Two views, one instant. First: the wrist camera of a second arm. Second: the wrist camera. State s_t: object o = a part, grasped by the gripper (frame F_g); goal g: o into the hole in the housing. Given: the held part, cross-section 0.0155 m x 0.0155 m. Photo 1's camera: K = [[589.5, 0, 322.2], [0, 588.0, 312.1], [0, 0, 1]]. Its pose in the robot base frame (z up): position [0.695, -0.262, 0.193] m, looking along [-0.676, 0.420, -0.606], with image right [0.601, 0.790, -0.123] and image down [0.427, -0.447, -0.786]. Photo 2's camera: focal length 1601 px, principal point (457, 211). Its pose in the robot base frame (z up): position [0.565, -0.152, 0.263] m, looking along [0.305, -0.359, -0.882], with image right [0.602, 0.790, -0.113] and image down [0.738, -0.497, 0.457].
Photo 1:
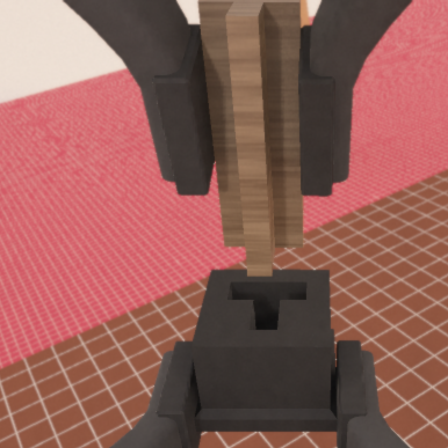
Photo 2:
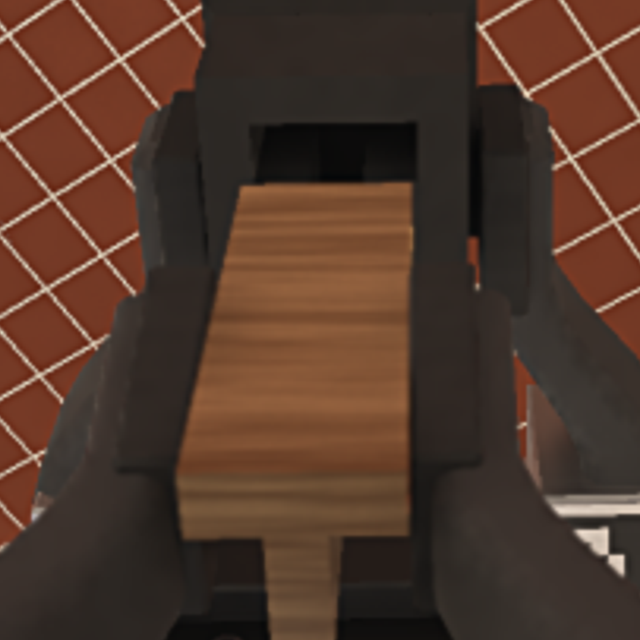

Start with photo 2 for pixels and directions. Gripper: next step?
It's lined up and straight, so slide it straight in.
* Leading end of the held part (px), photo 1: (262, 253)
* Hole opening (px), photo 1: (266, 304)
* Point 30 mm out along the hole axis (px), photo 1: (257, 168)
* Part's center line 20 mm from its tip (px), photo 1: (256, 155)
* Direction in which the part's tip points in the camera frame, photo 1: [-0.01, 0.79, 0.61]
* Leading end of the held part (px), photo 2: (330, 258)
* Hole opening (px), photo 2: (336, 198)
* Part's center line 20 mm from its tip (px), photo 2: (317, 376)
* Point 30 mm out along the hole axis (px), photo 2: (319, 360)
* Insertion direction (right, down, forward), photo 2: [-0.02, -0.46, 0.89]
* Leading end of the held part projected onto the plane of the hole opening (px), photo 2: (336, 198)
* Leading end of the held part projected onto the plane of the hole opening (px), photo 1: (266, 304)
